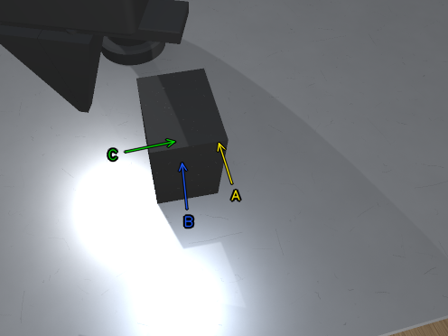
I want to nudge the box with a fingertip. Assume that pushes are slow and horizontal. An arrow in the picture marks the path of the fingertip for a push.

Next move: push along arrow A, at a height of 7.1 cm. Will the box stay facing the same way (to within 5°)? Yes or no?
No
